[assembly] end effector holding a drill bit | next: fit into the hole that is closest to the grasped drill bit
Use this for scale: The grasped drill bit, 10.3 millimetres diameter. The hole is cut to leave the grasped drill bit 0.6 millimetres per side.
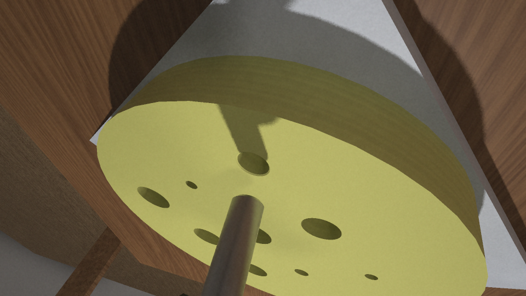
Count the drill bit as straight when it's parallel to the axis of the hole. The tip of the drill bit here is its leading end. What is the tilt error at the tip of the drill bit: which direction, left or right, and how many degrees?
Left, 8°
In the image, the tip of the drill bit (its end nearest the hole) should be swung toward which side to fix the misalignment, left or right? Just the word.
right
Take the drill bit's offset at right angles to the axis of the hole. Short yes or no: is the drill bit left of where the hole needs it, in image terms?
No
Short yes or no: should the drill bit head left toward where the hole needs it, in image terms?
Yes
